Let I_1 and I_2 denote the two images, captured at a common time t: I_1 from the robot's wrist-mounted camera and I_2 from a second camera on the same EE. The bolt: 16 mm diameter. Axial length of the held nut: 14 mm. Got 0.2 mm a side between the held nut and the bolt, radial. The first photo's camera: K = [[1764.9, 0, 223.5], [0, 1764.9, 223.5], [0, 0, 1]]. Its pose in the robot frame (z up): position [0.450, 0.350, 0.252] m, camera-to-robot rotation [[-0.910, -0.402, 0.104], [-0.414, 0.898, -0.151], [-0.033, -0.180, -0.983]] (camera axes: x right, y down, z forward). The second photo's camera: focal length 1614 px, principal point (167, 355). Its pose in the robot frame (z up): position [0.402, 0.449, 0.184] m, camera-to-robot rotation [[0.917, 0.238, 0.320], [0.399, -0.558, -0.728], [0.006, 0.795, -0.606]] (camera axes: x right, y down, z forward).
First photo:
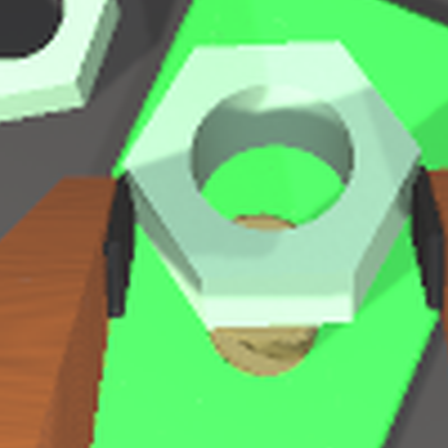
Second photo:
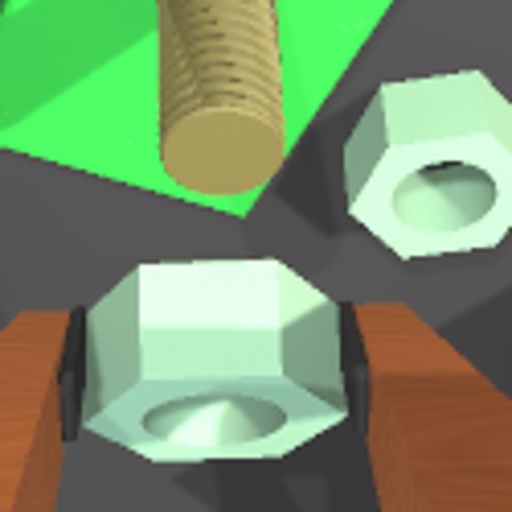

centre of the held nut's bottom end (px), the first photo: (273, 214)
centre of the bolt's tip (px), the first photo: (259, 277)
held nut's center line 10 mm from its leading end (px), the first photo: (272, 172)
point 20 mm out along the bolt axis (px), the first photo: (256, 249)
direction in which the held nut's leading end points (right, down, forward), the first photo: [0.04, 0.42, 0.91]
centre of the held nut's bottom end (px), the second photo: (210, 309)
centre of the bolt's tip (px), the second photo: (222, 155)
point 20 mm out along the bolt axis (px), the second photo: (227, 282)
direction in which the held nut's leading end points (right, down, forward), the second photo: [-0.02, -0.92, 0.39]
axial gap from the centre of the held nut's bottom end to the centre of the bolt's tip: 21 mm
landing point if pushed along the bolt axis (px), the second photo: (207, 175)
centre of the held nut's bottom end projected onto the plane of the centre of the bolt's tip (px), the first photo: (274, 247)
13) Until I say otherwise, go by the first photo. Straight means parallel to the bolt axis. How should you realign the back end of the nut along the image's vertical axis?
Tilt it down
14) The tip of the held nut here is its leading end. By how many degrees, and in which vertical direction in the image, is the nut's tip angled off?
14° down
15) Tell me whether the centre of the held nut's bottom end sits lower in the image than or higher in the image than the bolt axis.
higher
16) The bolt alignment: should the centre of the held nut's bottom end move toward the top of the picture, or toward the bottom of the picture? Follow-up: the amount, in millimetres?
down, 4 mm
